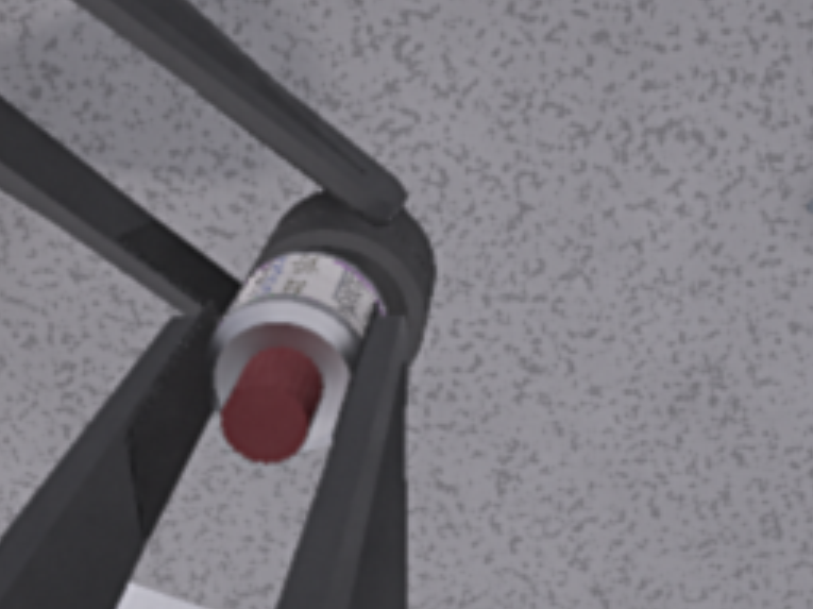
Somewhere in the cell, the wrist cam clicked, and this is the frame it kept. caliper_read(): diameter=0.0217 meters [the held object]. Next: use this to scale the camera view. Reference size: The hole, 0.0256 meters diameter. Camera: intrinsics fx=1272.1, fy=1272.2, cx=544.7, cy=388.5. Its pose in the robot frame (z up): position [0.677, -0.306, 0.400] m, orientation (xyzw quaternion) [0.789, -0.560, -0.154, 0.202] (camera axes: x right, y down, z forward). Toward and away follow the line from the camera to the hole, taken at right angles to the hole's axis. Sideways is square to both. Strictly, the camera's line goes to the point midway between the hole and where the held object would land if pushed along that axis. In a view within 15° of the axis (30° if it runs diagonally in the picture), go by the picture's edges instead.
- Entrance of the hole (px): x=332, y=317
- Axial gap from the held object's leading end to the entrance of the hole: 24.1 mm
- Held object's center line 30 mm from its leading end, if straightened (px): x=275, y=411
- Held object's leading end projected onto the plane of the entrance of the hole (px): x=338, y=258
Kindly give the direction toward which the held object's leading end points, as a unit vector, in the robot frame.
[-0.09, -0.02, -1.00]
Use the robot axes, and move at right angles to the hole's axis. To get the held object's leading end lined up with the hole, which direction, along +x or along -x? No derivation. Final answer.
-x
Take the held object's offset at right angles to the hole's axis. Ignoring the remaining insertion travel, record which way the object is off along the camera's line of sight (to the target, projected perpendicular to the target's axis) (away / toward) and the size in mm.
Toward, 10.4 mm
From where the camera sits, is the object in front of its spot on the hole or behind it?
in front
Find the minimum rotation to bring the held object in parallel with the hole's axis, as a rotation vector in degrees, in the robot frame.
[1, -2, 0]
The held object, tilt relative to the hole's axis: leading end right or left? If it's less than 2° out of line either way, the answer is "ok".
ok
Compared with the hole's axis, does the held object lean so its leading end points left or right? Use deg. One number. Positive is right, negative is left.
1.0
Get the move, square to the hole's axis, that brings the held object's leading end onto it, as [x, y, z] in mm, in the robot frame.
[-10.5, -1.8, 0.5]
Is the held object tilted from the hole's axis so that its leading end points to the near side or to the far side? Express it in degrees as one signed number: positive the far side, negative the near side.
2.0
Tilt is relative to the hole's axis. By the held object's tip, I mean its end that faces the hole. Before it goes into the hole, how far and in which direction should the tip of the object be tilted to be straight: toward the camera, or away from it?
2.0° toward the camera
